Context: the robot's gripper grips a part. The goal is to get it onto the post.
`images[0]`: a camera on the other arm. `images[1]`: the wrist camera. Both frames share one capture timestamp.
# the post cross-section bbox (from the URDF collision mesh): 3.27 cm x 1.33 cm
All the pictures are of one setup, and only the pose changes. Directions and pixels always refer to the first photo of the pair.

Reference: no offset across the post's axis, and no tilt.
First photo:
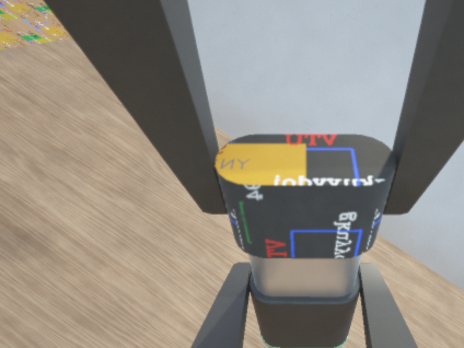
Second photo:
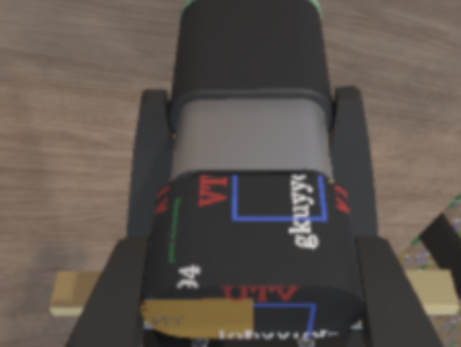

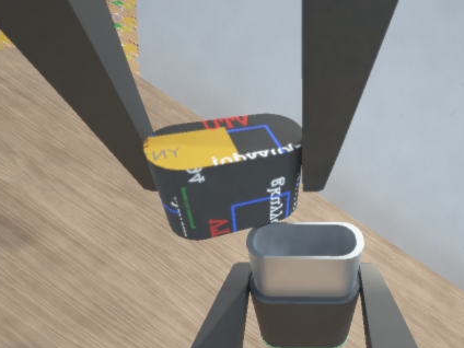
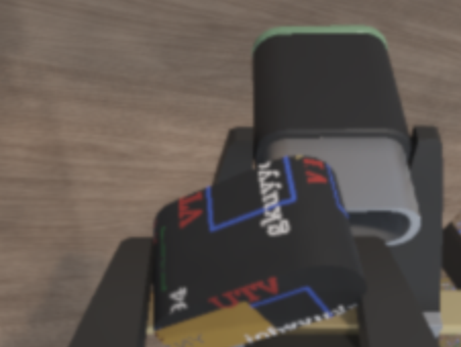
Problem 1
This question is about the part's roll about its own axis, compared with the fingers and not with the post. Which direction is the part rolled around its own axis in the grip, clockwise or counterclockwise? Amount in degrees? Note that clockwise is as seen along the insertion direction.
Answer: 25° counterclockwise
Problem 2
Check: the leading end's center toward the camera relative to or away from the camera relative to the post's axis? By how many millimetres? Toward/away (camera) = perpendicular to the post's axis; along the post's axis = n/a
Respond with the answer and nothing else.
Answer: 13.6 mm away
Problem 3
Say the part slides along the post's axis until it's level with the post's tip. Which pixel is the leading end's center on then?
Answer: (237, 213)

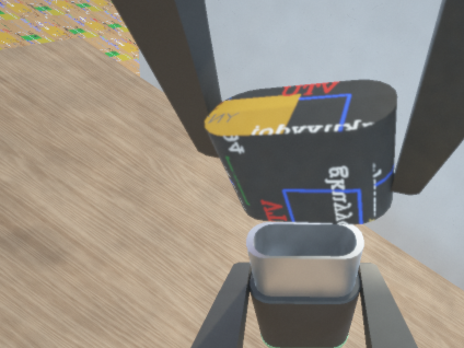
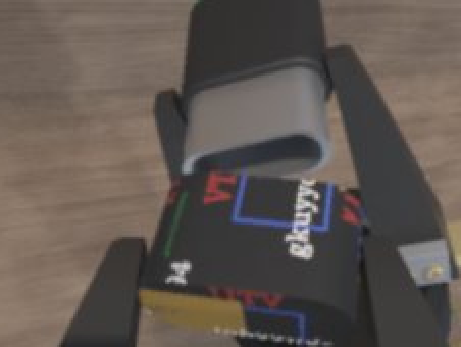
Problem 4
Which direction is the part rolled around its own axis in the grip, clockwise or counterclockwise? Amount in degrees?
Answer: 5° counterclockwise
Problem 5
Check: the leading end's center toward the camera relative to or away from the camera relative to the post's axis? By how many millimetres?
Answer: 2.5 mm away
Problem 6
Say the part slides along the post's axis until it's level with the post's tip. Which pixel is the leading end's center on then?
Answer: (312, 232)
